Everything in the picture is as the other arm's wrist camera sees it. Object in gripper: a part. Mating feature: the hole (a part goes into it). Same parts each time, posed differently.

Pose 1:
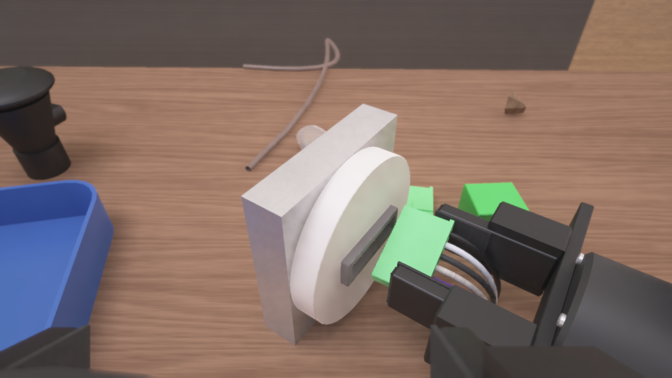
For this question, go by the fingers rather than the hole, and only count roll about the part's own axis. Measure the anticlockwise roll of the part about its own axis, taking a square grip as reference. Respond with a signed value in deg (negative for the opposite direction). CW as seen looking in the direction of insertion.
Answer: +24
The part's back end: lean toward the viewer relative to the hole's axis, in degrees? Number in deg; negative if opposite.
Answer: -4
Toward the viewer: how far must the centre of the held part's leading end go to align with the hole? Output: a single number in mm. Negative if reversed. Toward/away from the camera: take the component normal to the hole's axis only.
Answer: +4.1
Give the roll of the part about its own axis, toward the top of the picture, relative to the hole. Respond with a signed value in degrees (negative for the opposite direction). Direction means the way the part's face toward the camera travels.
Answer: -23
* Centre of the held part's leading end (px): [389, 241]

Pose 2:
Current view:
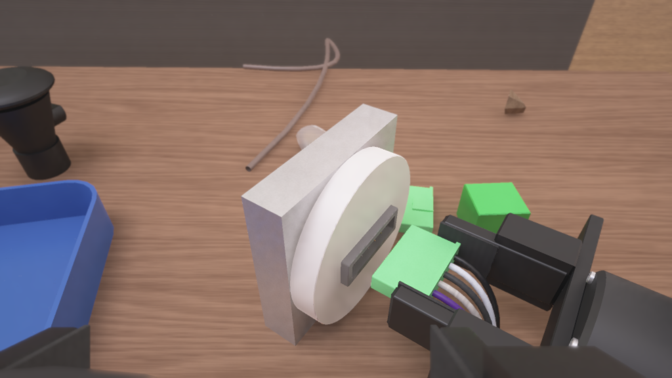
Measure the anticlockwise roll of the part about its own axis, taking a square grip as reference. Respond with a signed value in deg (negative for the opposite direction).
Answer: 0
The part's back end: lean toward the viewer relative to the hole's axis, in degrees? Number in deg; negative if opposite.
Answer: 0
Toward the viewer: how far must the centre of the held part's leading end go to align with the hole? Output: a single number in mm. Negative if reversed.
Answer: 0.0
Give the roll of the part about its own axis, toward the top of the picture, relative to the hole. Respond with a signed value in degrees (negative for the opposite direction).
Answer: 0
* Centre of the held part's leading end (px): [392, 254]

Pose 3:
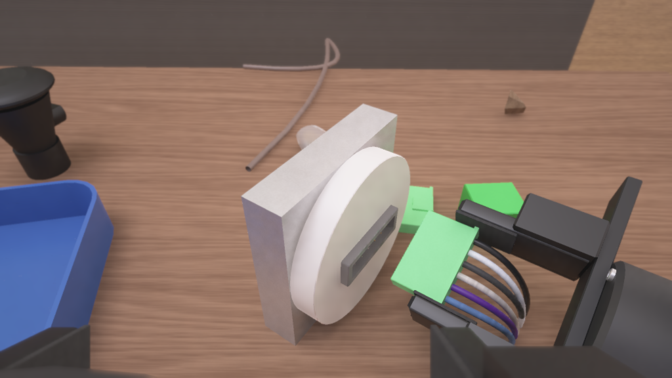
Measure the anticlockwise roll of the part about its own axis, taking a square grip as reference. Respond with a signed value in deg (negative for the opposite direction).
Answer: 0
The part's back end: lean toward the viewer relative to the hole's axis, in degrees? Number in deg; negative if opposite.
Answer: +2
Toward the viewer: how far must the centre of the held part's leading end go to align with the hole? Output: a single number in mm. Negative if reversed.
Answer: +6.4
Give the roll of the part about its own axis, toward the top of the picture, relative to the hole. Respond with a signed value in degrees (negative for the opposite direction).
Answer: -24
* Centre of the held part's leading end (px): [411, 246]

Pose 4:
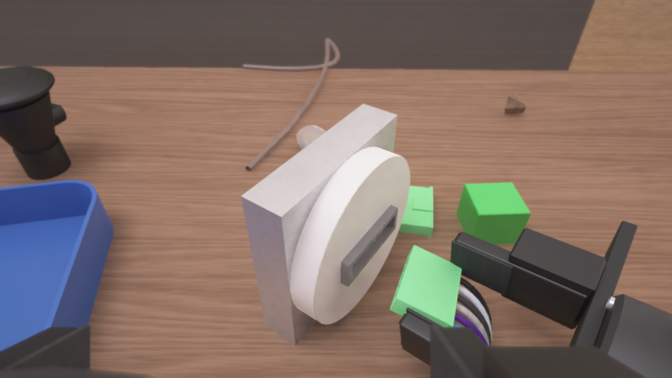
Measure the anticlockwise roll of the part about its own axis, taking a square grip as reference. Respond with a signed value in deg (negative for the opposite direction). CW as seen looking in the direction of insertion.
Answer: -23
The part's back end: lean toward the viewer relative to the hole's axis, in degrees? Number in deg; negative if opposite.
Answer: -17
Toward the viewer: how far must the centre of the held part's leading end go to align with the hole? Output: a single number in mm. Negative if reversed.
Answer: -1.8
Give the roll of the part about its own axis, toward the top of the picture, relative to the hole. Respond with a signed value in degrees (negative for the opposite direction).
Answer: +12
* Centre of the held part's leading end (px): [402, 274]
